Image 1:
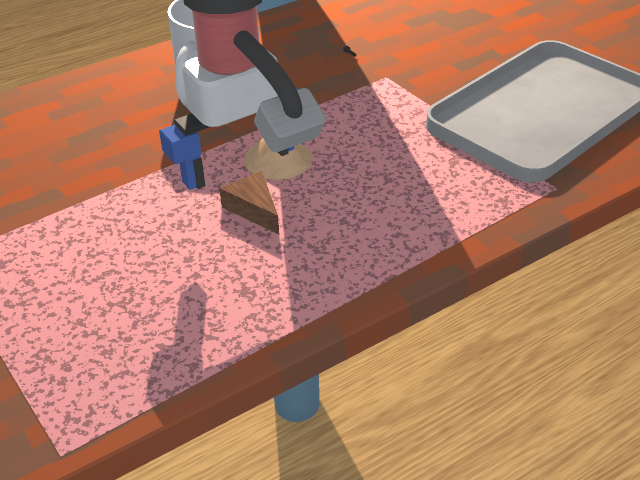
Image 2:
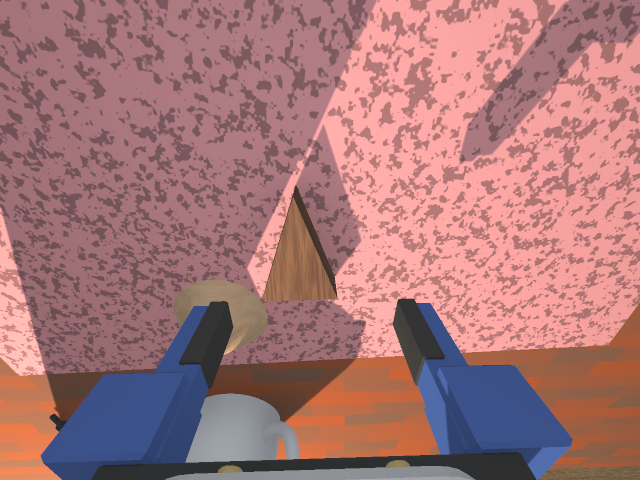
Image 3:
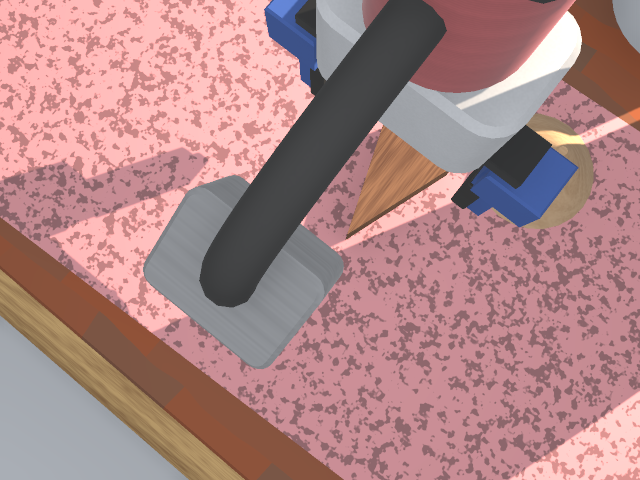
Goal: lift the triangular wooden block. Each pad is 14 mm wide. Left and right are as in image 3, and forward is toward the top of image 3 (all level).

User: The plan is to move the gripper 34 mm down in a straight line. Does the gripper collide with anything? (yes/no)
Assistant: no
